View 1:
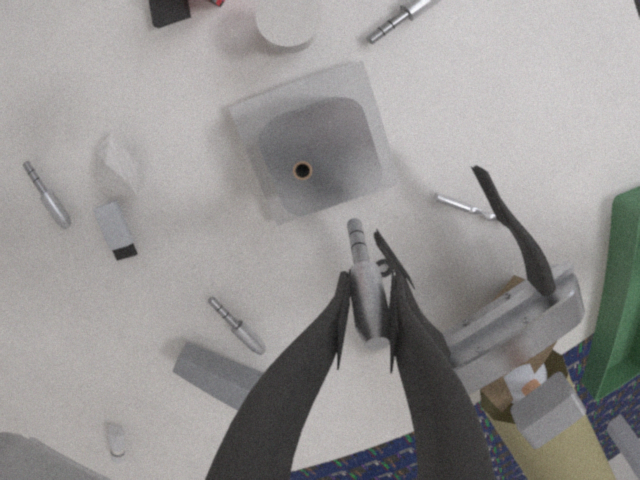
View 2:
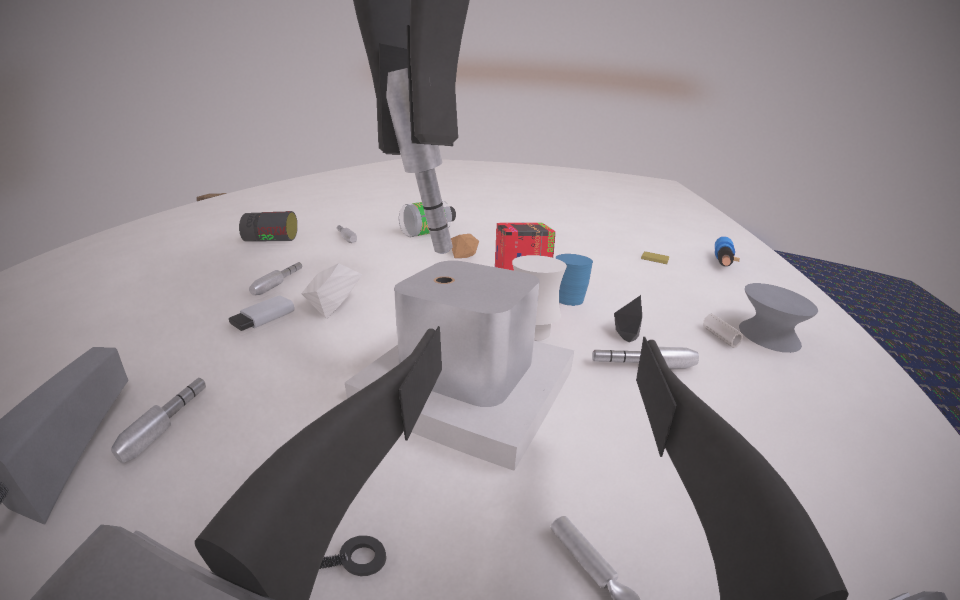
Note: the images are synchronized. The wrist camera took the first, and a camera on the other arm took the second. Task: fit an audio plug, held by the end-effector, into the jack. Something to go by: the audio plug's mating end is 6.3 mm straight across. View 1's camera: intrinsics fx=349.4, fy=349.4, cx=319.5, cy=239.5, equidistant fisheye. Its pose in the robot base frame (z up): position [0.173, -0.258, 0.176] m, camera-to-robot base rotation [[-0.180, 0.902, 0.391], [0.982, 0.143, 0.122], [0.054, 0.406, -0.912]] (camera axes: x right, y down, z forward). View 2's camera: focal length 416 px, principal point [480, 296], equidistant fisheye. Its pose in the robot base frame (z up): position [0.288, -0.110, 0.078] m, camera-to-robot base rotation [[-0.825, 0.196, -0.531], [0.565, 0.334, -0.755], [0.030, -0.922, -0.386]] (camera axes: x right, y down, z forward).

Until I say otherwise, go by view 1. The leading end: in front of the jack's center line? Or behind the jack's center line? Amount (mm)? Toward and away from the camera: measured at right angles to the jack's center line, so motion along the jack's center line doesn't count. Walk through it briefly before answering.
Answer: View 1: leading end at [353, 222], jack at [302, 170]
View 2: leading end at [444, 250], jack at [444, 280]
Let g be the gap along the axis, d the offset away from view 1's camera, and s the offset to the right in view 1
s ≈ 16.3 mm
In view 1 it looks 22.6 mm out along the axis: 0.22 g + 0.95 d - 0.22 s = 22.6
In view 2 it looks 9.9 mm out along the axis: 0.94 g - 0.29 d - 0.21 s = 9.9
Solving: g = 21.2 mm, d = 22.7 mm
=> behind, 22.7 mm

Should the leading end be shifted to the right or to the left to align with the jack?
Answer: left

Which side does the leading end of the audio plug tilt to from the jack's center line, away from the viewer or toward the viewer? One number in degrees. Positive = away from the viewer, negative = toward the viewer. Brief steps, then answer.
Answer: If it were straight, the audio plug would be seen about 23° from end-on
It's seen about 38° from end-on
Its back end leans 38 - 23 = 15° away from the viewer, so its leading end points toward the viewer
=> -15

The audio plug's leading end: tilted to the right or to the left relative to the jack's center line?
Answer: right
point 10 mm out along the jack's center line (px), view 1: [302, 175]
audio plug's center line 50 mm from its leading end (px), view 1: [371, 316]
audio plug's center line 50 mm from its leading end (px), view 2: [408, 103]
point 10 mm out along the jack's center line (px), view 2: [444, 257]
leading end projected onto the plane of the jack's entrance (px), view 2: [444, 307]
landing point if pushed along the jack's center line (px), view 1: [347, 206]
